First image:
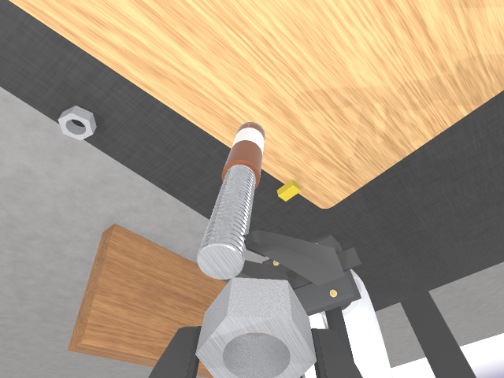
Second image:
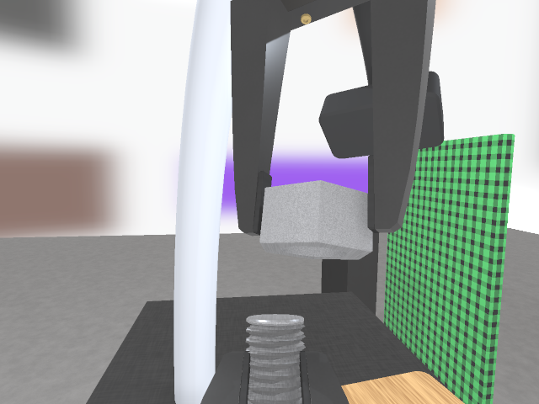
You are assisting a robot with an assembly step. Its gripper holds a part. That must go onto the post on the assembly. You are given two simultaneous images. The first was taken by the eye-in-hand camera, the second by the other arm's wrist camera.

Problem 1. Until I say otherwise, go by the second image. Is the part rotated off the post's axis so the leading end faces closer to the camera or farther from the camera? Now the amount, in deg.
4° closer

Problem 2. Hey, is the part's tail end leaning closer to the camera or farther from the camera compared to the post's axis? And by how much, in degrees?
4° farther
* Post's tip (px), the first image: (220, 263)
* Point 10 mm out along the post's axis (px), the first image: (215, 281)
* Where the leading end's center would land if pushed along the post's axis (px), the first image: (260, 273)
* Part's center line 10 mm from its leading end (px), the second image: (315, 220)
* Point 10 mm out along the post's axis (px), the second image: (275, 285)
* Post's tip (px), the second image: (275, 316)
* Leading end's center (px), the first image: (257, 314)

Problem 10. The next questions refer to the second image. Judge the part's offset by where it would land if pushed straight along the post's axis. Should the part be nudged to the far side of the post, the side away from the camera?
Yes
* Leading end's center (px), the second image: (313, 252)
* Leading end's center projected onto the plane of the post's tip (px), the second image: (315, 321)
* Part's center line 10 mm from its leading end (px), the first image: (256, 338)
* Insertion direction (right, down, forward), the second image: [0.00, 0.97, -0.24]
